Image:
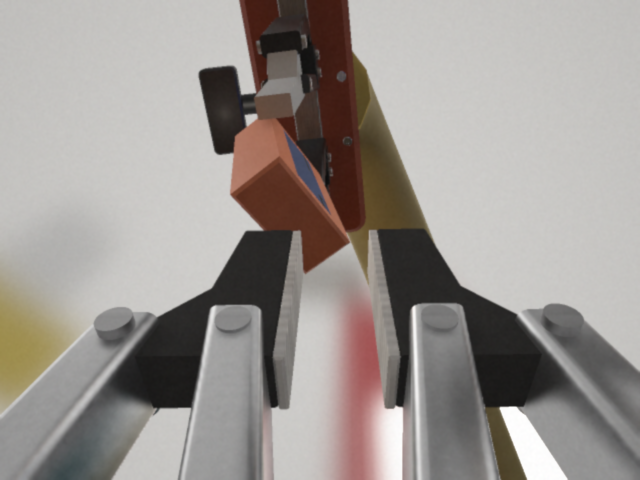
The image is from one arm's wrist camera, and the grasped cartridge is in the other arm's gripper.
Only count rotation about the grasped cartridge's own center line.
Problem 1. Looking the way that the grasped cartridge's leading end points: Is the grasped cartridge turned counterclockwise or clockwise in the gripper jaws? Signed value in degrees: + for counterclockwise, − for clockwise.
-29
